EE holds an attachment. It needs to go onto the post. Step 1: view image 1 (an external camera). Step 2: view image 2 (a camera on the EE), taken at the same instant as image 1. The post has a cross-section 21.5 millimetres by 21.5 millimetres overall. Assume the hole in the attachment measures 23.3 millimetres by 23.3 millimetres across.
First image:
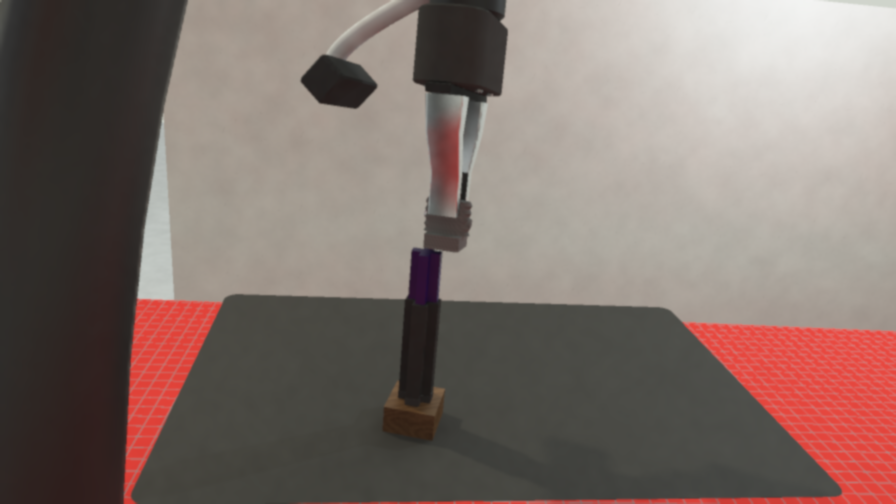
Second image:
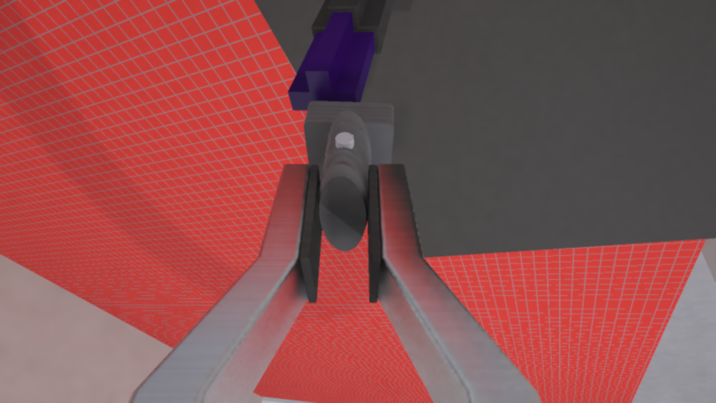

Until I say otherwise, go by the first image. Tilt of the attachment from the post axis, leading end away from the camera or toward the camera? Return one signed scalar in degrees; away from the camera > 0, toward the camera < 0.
-7

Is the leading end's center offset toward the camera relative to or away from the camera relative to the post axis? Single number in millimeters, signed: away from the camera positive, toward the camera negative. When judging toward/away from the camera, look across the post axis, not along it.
6.1

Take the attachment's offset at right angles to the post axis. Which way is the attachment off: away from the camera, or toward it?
away

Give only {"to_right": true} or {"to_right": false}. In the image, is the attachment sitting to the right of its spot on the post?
{"to_right": true}

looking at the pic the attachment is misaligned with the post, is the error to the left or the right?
to the right

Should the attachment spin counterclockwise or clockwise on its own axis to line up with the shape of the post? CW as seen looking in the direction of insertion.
counterclockwise

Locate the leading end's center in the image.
(445, 246)

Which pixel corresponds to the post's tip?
(427, 250)

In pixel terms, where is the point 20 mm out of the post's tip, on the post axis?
(429, 224)

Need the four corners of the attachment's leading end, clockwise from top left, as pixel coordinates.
(422, 247), (433, 241), (467, 246), (457, 253)

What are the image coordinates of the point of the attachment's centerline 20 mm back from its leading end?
(447, 219)

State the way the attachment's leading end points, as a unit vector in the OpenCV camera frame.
[-0.09, 0.97, 0.22]

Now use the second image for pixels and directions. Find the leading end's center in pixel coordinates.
(351, 135)

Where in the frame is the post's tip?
(322, 102)

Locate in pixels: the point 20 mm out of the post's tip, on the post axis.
(306, 145)

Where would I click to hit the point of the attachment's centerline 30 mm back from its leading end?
(344, 204)

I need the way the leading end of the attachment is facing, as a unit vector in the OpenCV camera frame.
[0.06, -0.75, 0.66]

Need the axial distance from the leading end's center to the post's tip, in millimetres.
2.0 mm

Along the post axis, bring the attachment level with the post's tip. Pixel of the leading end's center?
(352, 131)

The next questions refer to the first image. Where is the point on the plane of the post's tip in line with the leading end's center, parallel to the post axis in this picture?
(444, 249)

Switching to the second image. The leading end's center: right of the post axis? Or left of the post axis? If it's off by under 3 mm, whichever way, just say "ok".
right

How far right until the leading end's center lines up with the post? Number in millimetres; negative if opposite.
-12.0

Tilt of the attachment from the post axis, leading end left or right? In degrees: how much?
left, 6°

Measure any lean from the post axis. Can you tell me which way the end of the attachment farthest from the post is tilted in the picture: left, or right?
Right
